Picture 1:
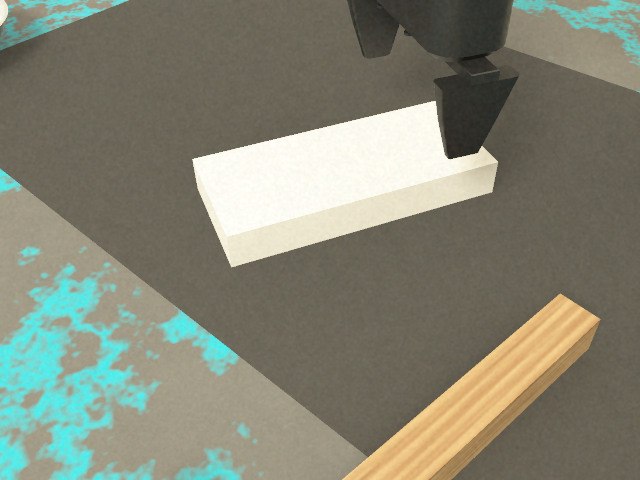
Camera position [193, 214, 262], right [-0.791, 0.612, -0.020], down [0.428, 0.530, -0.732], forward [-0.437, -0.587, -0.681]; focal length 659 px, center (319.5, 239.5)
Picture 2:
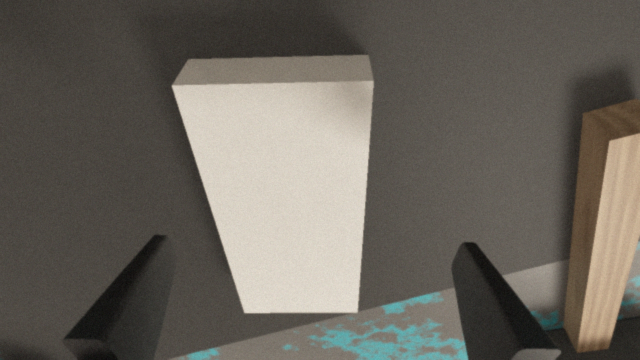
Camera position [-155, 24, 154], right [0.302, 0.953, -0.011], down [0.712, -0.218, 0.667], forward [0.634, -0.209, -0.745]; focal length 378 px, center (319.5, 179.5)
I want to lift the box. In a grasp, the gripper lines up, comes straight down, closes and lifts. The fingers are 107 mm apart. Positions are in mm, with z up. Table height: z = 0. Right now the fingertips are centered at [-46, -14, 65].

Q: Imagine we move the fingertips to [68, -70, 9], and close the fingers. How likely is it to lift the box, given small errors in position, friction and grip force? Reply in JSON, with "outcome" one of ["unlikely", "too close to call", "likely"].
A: {"outcome": "likely"}

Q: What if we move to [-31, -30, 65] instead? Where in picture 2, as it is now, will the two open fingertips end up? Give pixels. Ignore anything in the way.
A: [158, 276] and [417, 282]

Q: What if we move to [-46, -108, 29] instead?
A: [32, 224] and [245, 229]

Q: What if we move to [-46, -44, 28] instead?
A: [141, 195] and [369, 201]
